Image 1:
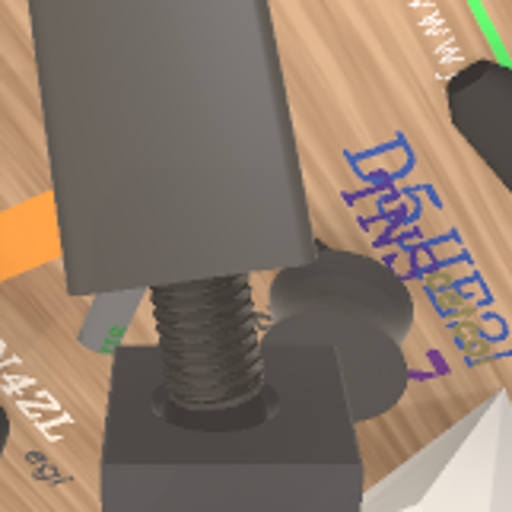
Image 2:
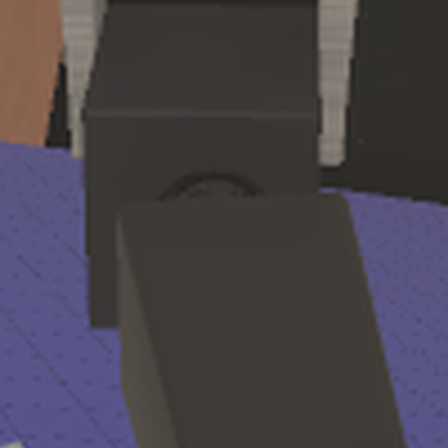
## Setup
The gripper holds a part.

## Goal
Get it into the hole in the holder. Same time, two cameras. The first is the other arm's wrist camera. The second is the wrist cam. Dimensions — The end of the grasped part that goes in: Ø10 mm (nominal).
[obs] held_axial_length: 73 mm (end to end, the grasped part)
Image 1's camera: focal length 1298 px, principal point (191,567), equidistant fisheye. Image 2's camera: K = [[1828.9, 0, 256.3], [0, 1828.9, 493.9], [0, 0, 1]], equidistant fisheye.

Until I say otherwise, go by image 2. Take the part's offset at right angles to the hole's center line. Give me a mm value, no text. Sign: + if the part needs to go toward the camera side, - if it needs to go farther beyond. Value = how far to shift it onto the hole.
-2

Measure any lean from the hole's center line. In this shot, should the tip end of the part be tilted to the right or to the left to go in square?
It should be tilted to the right.

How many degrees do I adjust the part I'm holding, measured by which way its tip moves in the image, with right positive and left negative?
8.6°
